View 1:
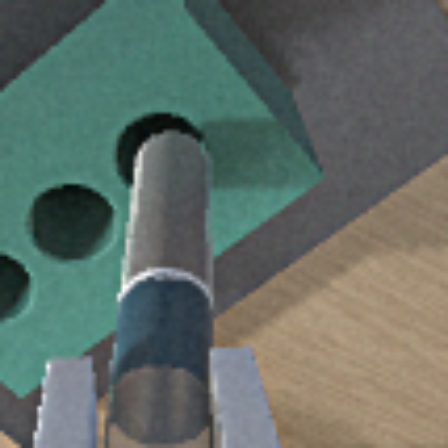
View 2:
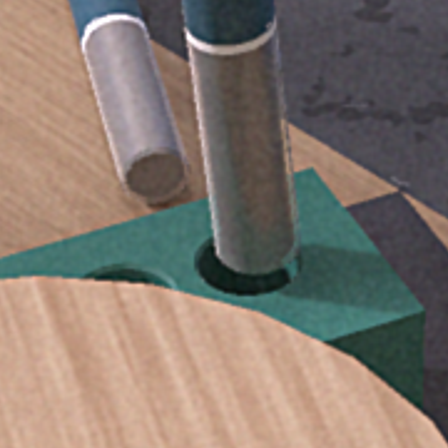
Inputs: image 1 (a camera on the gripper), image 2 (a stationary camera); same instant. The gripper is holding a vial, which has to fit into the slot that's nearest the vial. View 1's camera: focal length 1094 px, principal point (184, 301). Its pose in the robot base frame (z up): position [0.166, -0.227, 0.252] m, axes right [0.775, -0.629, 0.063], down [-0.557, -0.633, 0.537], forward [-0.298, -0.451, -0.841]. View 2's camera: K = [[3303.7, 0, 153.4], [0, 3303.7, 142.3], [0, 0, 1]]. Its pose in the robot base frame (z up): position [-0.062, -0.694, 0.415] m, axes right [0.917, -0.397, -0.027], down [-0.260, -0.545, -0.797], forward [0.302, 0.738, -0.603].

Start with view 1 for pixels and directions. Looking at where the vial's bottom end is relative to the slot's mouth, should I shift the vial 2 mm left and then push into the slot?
Not yet. Swing the vial's back end 4.9° right, pivoting on its tip. Then make that move, and slide it straight in.

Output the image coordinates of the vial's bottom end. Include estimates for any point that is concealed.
(173, 164)

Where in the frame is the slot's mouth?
(161, 156)

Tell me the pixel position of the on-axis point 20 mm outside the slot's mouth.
(167, 204)

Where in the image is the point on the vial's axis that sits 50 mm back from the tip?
(165, 320)

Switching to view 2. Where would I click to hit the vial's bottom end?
(259, 249)

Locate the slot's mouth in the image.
(247, 261)

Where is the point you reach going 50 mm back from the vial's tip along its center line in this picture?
(229, 9)

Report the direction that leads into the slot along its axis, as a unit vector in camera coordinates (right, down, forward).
[0.03, 0.80, 0.60]

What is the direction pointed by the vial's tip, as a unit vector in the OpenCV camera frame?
[0.12, 0.78, 0.61]

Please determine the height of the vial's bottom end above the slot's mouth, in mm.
3 mm

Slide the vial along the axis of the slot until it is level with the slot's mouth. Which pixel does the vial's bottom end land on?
(259, 264)

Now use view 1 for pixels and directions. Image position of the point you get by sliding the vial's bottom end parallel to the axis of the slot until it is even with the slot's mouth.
(172, 157)
